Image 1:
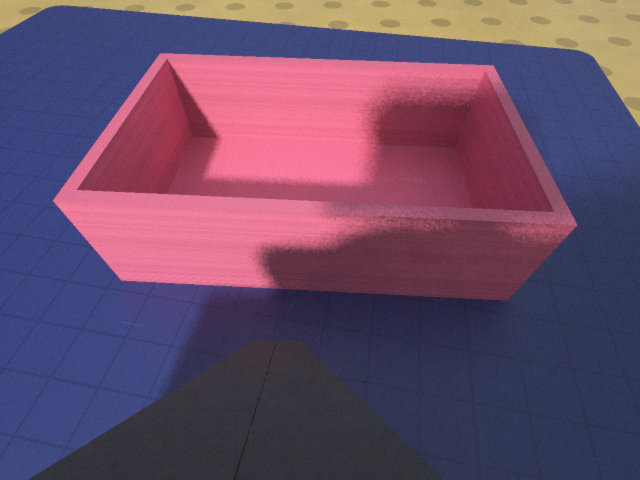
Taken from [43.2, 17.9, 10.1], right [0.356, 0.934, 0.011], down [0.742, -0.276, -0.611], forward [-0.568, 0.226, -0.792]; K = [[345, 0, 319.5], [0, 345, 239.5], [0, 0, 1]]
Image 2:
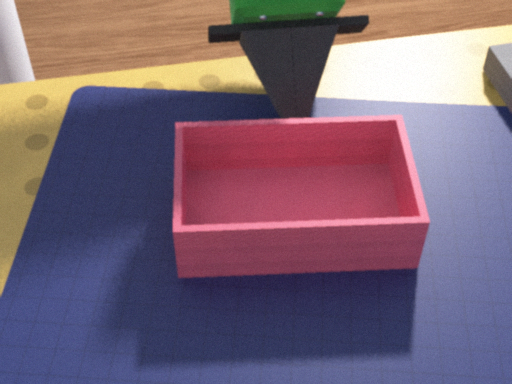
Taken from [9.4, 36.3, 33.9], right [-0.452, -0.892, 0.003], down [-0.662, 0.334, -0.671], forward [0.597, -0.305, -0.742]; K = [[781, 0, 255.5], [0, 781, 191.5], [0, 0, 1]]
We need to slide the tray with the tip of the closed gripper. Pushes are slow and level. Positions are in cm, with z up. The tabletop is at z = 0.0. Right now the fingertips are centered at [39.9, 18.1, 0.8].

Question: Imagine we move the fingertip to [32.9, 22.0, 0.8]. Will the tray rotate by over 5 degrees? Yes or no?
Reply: No
